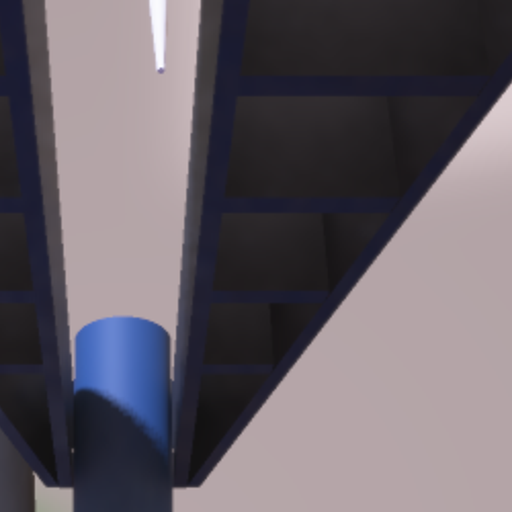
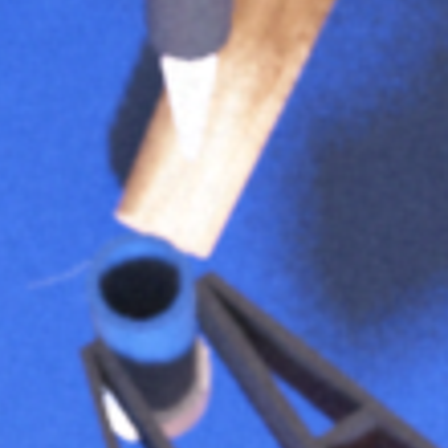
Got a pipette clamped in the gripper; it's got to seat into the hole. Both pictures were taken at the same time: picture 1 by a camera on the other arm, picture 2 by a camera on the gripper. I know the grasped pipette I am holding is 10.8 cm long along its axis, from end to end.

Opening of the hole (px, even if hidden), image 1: (122, 341)
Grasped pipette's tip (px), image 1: (161, 70)
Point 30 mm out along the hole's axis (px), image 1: (122, 156)
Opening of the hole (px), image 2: (140, 281)
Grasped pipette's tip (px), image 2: (190, 153)
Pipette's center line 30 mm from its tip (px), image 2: (189, 43)
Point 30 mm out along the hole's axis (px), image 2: (128, 187)
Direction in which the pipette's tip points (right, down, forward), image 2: [0.00, 0.36, 0.93]
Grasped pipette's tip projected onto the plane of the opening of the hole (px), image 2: (196, 286)
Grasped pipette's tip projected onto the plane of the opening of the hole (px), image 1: (164, 325)
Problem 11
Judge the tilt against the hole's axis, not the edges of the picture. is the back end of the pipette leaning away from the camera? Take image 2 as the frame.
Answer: no
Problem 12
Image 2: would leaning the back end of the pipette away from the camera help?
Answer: yes
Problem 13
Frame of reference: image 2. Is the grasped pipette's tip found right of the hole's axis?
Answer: Yes
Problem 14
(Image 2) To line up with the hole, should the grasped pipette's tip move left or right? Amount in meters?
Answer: Left, 0.0069 m
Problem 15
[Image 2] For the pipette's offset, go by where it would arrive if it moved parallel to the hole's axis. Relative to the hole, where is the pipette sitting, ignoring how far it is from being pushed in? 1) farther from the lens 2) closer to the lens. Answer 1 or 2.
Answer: 2
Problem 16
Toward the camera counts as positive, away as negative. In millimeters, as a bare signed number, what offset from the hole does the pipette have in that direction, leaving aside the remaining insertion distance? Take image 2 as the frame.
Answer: 1.3
